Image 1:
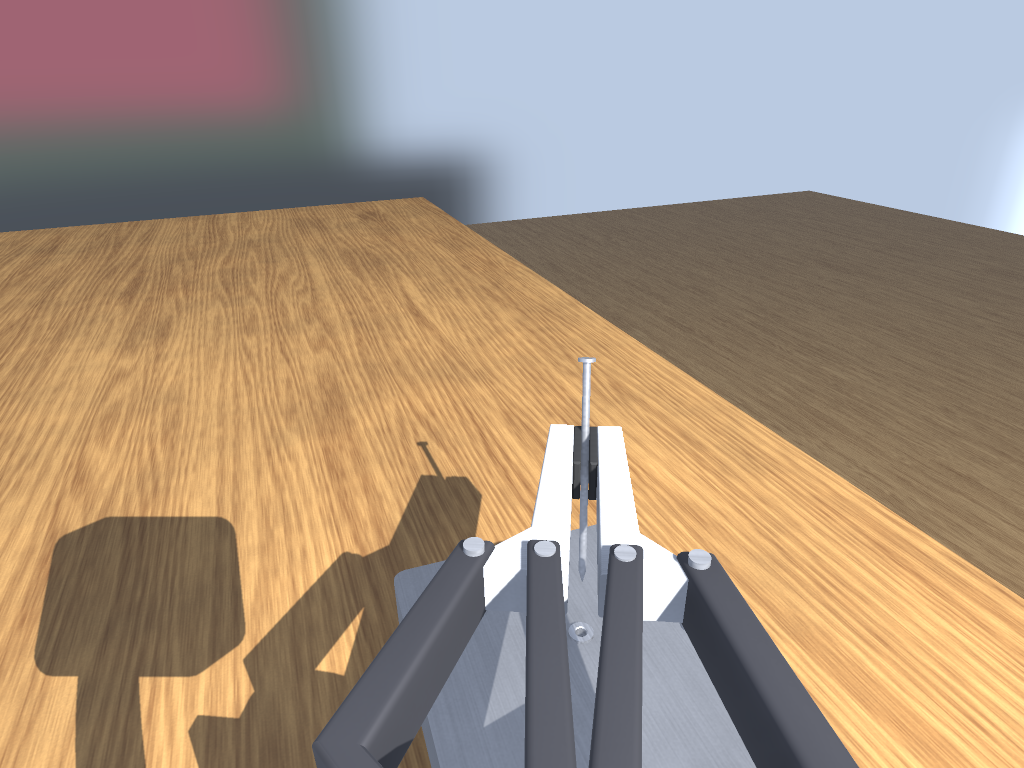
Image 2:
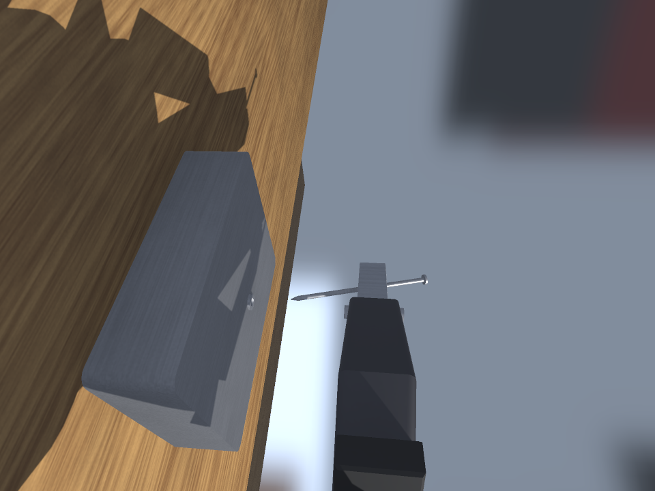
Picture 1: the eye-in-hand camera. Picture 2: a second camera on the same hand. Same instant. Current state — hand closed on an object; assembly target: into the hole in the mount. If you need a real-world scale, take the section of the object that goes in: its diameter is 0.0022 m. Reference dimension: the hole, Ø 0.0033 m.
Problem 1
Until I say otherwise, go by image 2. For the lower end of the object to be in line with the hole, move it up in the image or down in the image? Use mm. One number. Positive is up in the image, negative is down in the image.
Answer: -1.9

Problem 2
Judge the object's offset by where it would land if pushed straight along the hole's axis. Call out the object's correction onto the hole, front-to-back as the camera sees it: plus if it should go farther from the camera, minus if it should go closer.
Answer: -2.3 mm

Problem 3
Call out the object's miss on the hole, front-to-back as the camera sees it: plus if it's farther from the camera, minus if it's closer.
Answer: +2.3 mm

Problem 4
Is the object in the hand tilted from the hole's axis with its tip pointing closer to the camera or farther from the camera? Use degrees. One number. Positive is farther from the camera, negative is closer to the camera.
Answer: -15

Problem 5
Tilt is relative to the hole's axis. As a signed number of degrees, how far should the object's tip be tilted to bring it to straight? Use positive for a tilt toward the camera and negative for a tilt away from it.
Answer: -15°

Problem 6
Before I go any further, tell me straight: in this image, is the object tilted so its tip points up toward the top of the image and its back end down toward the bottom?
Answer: No
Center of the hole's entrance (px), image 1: (581, 631)
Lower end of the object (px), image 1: (582, 581)
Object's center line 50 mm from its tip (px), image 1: (585, 411)
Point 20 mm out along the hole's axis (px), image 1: (583, 580)
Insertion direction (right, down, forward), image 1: [0.02, 0.90, 0.44]
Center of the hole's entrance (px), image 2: (252, 301)
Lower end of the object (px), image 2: (290, 299)
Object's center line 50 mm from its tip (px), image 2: (395, 283)
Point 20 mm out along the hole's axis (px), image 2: (296, 303)
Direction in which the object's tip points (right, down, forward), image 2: [-0.97, 0.12, -0.20]
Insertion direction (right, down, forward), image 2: [-1.00, -0.03, 0.08]
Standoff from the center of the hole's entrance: 16.8 mm
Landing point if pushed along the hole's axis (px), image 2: (253, 297)
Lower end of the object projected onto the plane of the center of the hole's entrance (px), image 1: (580, 623)

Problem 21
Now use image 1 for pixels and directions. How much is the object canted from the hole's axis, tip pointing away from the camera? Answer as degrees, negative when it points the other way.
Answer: -18

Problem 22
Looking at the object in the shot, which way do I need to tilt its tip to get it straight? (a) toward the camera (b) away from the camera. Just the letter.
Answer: b

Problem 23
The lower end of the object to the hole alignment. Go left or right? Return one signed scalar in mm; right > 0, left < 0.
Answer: 0.2
